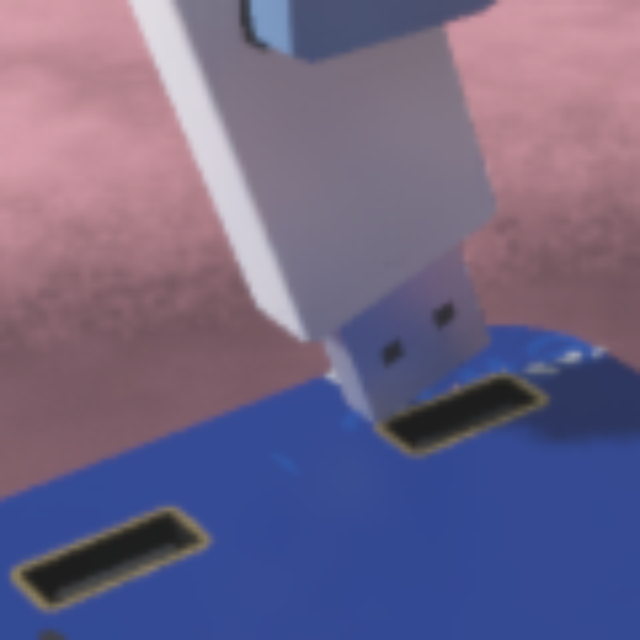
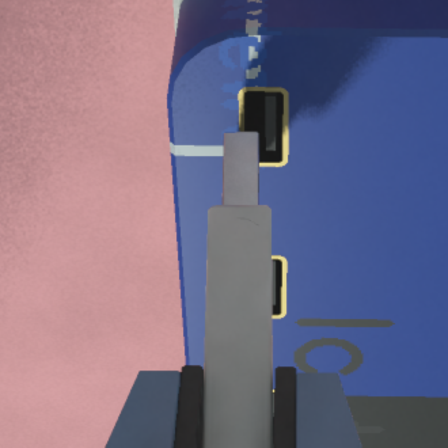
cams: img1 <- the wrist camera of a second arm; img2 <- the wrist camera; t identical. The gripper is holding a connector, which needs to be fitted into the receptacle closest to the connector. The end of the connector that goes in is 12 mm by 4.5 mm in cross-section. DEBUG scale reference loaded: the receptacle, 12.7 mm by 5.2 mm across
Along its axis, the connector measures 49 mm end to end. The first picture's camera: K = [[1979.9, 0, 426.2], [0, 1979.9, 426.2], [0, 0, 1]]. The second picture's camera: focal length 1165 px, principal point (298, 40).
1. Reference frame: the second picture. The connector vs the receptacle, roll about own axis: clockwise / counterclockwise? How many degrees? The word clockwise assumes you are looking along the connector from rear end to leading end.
0 degrees
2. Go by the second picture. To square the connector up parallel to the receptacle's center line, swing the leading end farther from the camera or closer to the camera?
farther
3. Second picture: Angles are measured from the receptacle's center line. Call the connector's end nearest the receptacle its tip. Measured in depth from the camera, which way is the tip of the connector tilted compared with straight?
Toward the camera
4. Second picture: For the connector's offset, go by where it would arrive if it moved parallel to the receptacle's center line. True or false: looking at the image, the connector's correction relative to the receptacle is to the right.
True
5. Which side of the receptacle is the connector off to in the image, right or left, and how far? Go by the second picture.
Left, 3 mm
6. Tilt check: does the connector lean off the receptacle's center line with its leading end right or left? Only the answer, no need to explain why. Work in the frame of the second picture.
left
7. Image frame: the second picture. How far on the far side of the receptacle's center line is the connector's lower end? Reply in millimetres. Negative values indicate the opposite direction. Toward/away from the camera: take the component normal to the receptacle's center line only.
2
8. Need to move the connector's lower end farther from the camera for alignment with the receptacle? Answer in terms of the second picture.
no
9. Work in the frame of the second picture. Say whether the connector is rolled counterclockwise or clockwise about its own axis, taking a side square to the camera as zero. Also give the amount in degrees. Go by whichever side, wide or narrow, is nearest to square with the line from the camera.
counterclockwise, 1 degree
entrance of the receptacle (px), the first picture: (461, 413)
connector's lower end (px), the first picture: (419, 373)
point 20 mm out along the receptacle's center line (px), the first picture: (456, 187)
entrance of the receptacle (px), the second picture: (263, 127)
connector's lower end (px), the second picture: (241, 154)
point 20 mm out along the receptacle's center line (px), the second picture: (259, 238)
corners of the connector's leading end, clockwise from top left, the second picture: (223, 131), (258, 130), (259, 176), (226, 176)
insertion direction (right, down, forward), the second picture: [0.00, -0.61, 0.80]
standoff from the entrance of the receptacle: 3 mm
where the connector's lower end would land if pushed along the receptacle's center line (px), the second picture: (242, 138)
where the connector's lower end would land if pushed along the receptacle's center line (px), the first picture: (421, 406)
